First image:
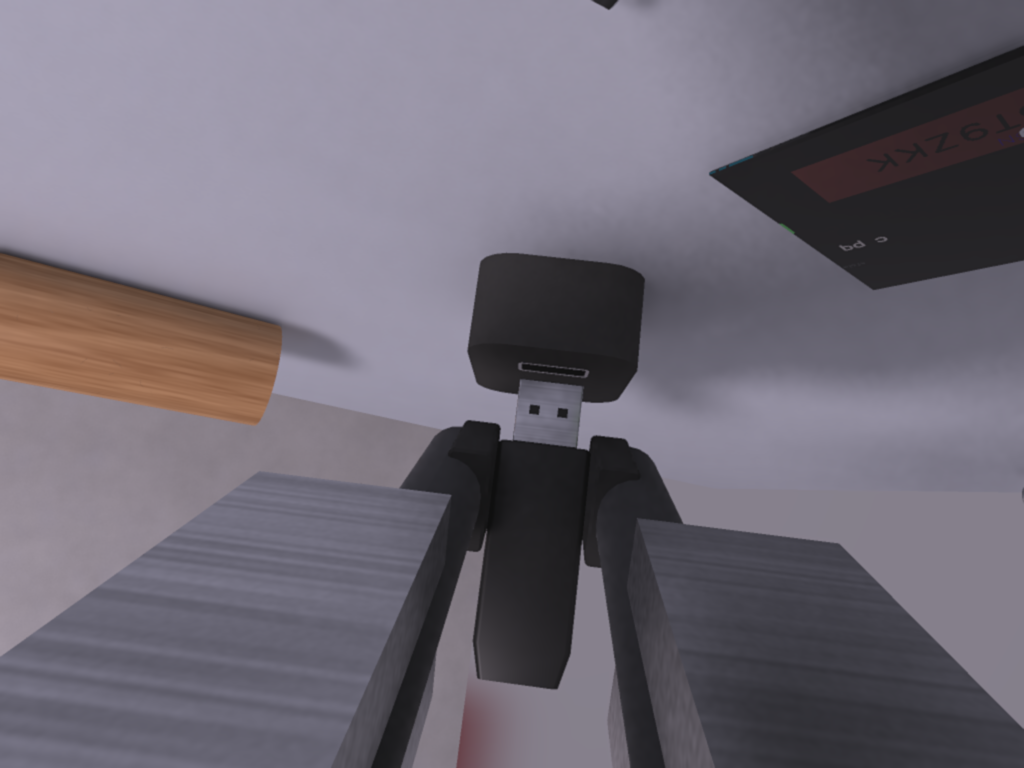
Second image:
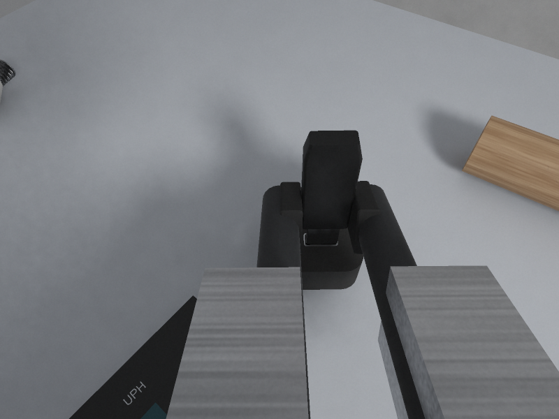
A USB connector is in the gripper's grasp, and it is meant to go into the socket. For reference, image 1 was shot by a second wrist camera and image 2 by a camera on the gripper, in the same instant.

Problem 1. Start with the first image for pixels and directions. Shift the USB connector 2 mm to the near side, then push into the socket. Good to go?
Not yet. That move goes the wrong way. Swing the USB connector's back end 2° to the near side, pivoting on its leading end. Move the USB connector 2 mm to the far side. Then push it straight in.
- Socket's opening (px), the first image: (553, 369)
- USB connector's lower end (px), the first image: (551, 383)
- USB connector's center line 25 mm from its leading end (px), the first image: (536, 516)
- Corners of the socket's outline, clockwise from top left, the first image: (521, 363), (586, 370), (584, 376), (521, 369)
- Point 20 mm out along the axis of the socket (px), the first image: (541, 472)
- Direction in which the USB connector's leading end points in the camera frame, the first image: [0.12, -0.97, 0.19]
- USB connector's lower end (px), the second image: (321, 238)
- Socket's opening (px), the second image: (320, 239)
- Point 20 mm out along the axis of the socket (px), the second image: (324, 211)
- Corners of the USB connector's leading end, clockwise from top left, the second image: (306, 234), (336, 234), (337, 243), (306, 243)
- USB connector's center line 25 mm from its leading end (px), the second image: (326, 199)
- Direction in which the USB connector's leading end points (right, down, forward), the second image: [0.02, 0.60, 0.80]
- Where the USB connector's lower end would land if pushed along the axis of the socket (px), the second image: (321, 242)
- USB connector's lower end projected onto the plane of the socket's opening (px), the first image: (553, 367)
